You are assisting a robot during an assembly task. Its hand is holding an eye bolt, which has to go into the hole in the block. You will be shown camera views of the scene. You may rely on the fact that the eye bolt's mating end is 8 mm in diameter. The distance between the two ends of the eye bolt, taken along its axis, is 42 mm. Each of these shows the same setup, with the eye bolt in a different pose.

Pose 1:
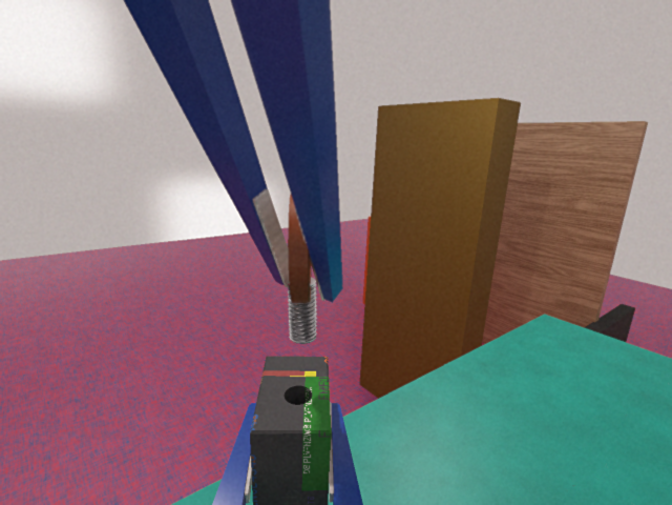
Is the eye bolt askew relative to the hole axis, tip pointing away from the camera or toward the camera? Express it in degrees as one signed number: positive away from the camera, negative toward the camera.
-1

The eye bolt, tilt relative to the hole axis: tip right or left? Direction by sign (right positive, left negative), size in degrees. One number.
2

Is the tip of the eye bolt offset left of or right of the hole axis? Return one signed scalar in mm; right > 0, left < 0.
1
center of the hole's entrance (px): (298, 394)
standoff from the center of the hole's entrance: 19 mm

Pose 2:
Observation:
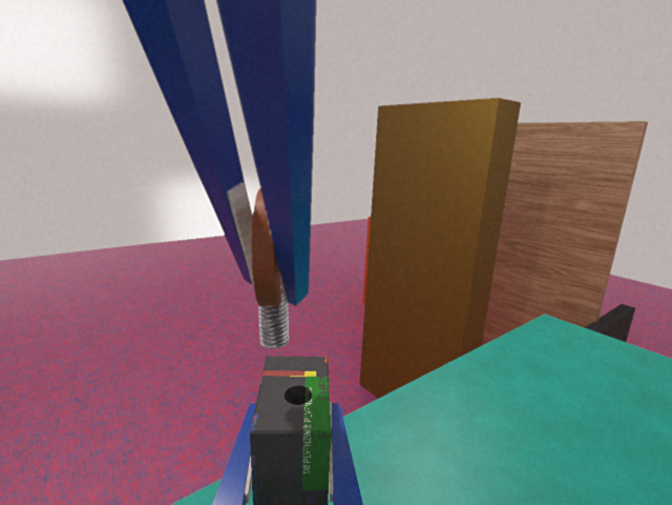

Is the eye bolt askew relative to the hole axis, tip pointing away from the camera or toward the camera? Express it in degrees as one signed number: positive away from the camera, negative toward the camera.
-1

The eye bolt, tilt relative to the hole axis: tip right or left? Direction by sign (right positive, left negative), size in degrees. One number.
1

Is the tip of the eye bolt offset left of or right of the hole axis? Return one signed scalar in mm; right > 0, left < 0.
-7
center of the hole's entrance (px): (298, 394)
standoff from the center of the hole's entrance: 21 mm

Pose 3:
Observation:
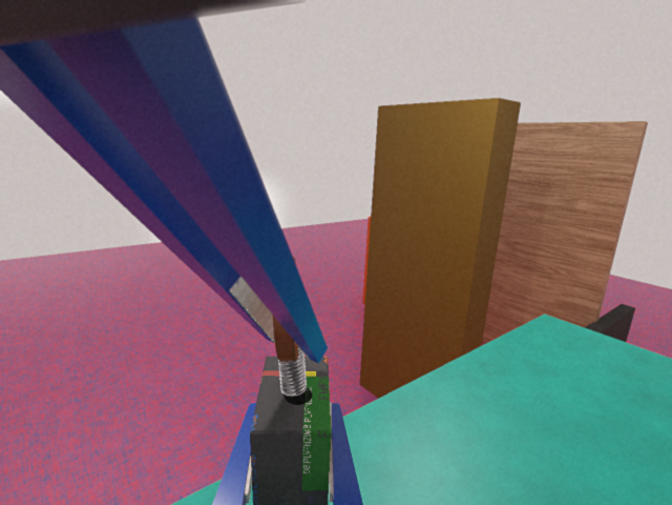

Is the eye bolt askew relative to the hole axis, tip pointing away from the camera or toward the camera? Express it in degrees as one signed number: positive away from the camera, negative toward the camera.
-3

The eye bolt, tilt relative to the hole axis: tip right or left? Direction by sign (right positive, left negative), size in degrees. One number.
4

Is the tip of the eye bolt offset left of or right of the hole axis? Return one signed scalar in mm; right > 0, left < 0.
-1
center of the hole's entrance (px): (298, 394)
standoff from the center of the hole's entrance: 0 mm

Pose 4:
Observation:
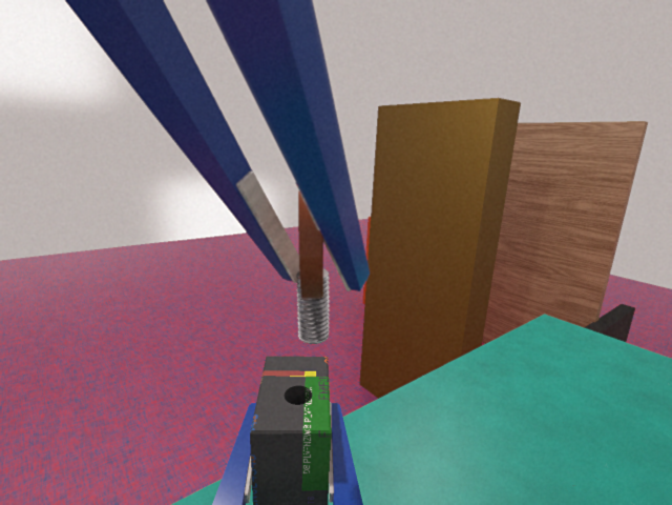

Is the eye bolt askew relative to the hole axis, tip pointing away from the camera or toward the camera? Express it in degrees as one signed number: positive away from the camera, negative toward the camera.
1

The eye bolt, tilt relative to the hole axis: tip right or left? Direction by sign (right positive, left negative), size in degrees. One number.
2

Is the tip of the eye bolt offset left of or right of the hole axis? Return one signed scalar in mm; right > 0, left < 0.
4
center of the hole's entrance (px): (298, 394)
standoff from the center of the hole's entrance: 27 mm

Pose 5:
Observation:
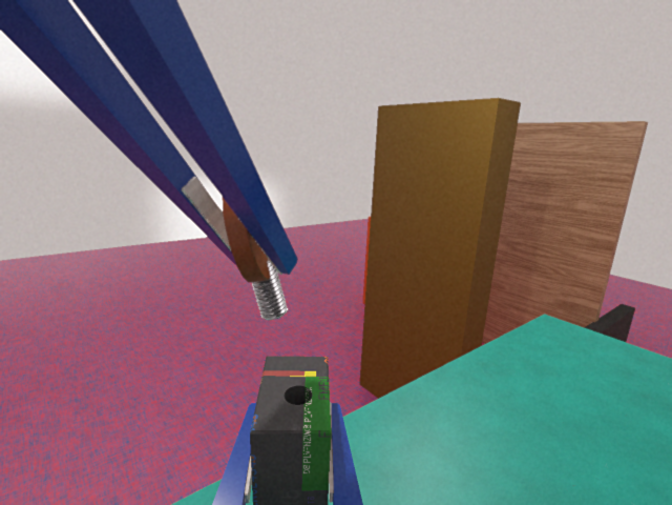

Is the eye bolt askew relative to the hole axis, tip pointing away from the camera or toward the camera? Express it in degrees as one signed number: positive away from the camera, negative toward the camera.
2

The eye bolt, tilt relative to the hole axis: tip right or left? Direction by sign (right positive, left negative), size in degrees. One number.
13

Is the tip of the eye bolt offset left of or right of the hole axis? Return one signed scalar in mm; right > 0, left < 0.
-7
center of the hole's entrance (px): (298, 394)
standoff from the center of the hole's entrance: 24 mm

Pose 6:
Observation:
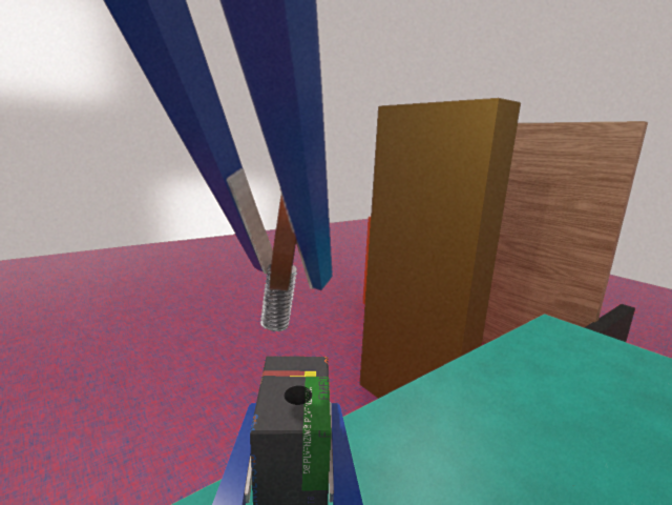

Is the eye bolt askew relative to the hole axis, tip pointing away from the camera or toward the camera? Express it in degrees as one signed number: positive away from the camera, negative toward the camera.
2

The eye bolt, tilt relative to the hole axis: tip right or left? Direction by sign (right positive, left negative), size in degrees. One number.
-7

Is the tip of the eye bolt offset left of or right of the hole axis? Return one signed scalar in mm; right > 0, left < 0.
-7
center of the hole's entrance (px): (298, 394)
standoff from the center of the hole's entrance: 24 mm

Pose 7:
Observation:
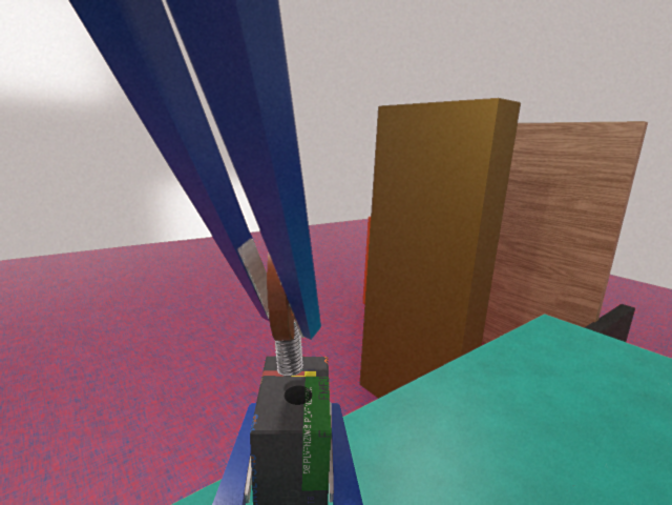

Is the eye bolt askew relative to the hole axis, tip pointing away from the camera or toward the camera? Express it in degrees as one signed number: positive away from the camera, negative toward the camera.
-2

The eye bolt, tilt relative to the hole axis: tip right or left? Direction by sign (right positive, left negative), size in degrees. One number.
4

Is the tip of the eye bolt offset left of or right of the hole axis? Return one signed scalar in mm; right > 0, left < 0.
-2
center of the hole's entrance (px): (298, 394)
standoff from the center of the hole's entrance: 6 mm

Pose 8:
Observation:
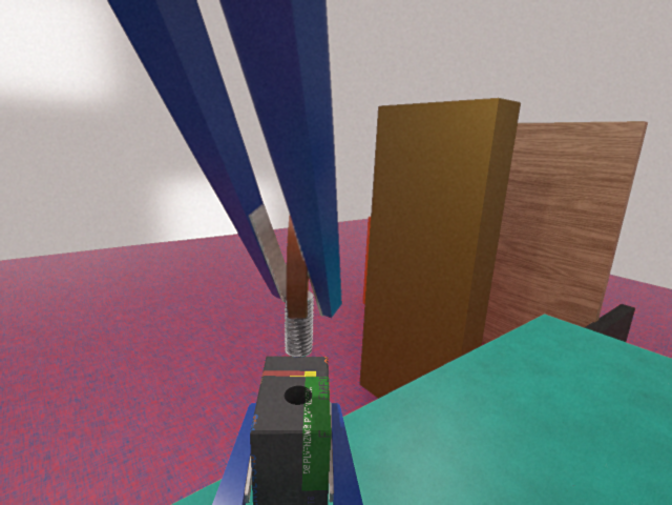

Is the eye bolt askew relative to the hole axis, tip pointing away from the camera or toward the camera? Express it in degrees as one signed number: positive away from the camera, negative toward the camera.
0

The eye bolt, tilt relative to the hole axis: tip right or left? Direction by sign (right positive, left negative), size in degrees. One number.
0

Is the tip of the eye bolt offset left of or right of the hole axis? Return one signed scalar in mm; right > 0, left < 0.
0
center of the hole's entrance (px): (298, 394)
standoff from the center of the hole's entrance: 16 mm
